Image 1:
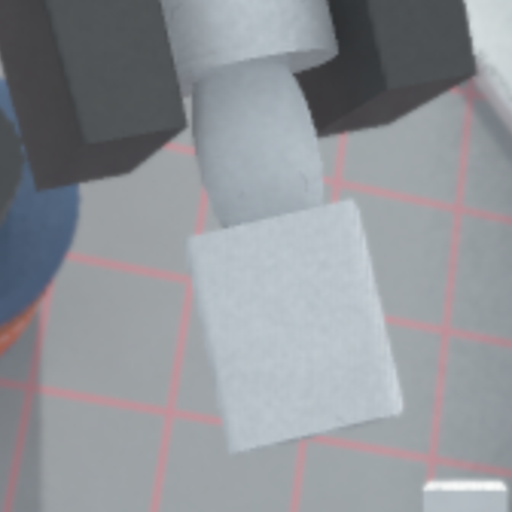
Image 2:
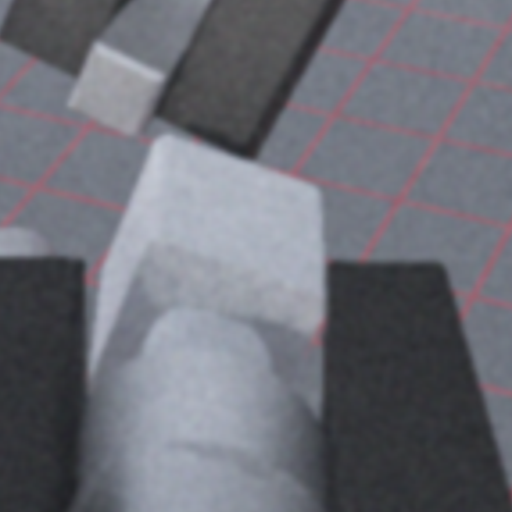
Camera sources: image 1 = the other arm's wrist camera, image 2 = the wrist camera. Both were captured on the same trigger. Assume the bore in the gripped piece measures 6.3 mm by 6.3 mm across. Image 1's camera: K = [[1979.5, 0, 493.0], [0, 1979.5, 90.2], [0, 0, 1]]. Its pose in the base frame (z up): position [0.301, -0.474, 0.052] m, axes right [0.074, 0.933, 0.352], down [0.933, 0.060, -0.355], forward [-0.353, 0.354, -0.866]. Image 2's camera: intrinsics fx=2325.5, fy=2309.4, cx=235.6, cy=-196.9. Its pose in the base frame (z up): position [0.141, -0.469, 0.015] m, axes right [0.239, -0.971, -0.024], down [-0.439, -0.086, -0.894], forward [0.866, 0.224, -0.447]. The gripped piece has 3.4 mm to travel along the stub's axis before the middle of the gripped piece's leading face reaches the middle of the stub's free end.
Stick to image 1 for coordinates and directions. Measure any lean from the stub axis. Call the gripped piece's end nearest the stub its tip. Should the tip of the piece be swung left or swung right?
It should be swung left.

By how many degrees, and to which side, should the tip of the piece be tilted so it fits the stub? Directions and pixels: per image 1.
13° to the left

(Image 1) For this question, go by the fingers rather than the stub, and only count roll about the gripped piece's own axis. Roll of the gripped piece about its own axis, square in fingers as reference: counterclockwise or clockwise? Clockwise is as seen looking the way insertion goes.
Clockwise

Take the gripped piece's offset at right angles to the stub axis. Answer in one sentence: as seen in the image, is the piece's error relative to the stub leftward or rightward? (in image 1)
Its error is leftward.

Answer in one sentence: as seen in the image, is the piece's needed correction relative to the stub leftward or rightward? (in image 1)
Its needed correction is rightward.

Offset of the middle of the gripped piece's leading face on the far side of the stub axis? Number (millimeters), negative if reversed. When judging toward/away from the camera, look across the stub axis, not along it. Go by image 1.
+5.4

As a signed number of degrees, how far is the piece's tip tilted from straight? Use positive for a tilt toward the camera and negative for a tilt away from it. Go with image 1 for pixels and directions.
-2°
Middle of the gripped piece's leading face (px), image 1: (320, 433)
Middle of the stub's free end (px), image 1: (465, 481)
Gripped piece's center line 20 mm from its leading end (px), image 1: (261, 171)
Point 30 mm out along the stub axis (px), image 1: (466, 67)
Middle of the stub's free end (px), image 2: (114, 94)
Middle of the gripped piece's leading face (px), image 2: (210, 232)
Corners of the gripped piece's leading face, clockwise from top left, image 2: (159, 129), (324, 187), (260, 331), (98, 276)
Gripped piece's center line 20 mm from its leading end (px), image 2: (205, 378)
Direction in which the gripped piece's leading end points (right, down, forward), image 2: [0.01, -0.30, 0.96]
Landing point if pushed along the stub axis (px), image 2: (222, 213)
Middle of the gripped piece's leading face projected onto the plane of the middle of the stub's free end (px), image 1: (319, 479)
